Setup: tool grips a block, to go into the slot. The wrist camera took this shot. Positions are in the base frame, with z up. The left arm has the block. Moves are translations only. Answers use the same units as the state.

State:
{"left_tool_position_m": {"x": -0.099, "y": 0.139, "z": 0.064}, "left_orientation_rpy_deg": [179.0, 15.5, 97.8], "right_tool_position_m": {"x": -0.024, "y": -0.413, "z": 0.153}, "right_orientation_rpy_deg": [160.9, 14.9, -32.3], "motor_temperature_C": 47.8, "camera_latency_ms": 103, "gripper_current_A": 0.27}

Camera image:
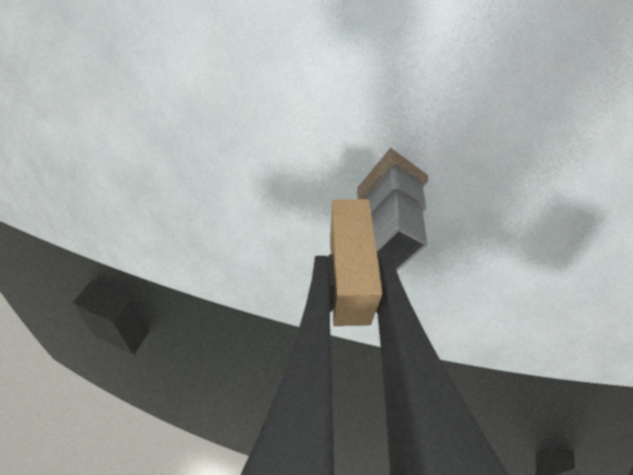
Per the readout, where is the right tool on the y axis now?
-0.413
